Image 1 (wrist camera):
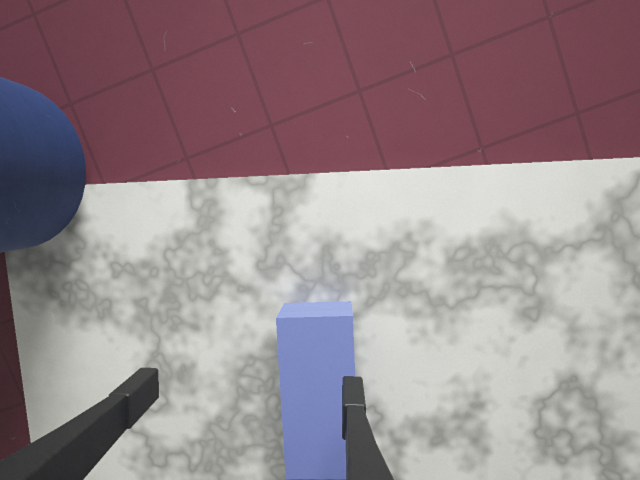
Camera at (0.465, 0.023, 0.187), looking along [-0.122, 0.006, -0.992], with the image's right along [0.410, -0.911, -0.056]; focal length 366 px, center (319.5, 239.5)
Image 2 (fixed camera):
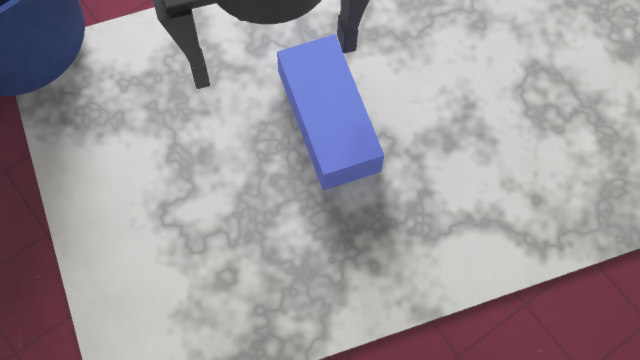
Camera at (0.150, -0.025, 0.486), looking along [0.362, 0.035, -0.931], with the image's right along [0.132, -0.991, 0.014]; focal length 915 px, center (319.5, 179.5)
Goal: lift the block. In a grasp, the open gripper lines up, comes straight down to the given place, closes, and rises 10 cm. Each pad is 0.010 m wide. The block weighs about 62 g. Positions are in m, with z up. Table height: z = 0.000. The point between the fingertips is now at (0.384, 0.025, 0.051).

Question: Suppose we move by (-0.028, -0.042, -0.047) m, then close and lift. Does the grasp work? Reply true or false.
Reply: true
